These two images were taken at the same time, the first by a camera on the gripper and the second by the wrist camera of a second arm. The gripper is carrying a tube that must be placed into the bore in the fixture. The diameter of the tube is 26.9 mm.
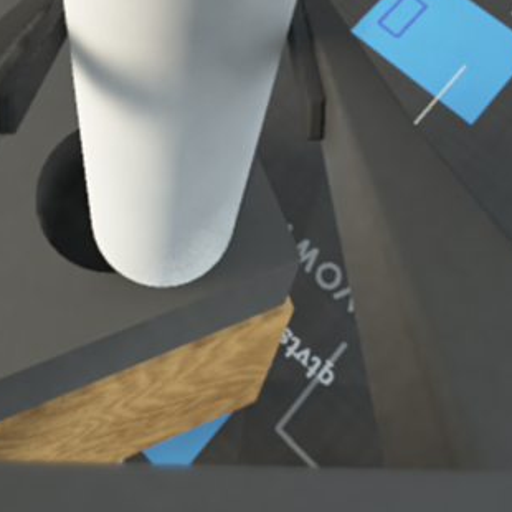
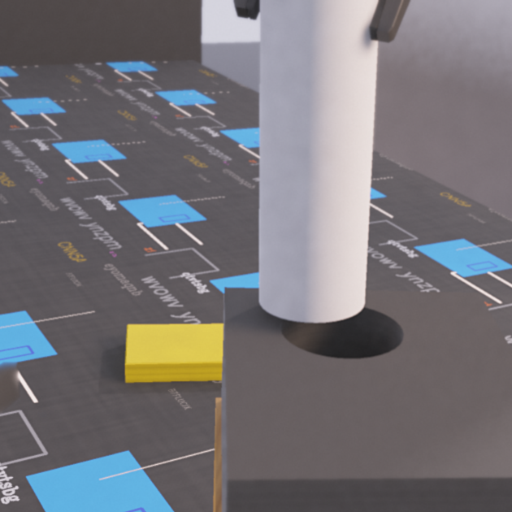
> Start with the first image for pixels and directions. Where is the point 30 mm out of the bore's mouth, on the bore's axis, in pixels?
(104, 129)
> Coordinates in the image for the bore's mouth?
(115, 191)
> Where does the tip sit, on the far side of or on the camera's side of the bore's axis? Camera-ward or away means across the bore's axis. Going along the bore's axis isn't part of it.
camera's side
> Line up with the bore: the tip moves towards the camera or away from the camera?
away
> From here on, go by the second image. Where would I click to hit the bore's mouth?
(342, 329)
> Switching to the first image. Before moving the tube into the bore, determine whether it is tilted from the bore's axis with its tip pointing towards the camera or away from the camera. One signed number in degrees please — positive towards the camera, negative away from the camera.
-1
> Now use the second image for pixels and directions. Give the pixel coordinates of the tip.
(311, 300)
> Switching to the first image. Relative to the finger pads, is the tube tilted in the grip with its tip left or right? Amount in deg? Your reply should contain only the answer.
4° left
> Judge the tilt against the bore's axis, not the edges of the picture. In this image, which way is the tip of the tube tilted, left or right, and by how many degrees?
Left, 2 degrees
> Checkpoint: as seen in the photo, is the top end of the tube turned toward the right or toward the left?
right
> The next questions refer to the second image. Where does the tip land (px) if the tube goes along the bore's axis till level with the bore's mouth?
(311, 314)
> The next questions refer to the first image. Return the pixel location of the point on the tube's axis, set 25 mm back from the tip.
(167, 164)
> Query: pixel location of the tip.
(163, 213)
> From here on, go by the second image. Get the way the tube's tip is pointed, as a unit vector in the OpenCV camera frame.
[-0.05, 0.91, 0.41]
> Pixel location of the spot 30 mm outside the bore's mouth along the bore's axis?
(351, 217)
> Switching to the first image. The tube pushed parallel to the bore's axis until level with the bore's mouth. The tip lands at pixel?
(164, 219)
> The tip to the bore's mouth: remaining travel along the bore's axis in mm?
4.0 mm
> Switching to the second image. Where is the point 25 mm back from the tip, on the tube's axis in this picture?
(314, 207)
